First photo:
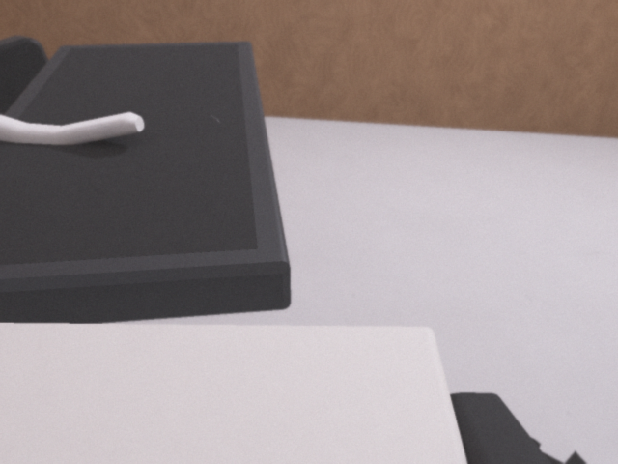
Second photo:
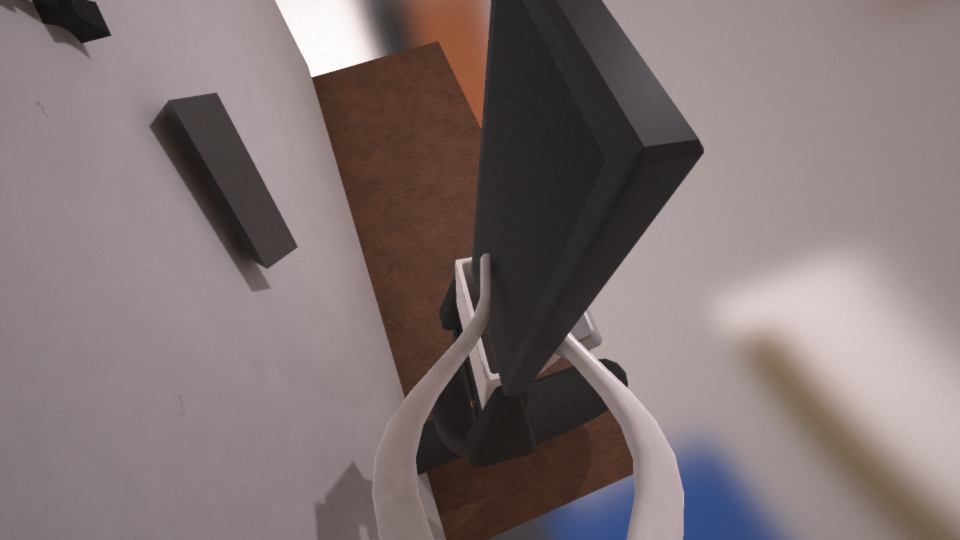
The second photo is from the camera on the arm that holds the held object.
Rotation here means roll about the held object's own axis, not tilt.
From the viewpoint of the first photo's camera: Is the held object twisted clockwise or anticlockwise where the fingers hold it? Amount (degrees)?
13° clockwise
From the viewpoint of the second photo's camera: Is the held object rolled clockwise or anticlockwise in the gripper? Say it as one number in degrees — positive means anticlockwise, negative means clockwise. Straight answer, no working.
13
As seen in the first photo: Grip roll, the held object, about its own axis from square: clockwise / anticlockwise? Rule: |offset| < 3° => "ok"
Clockwise
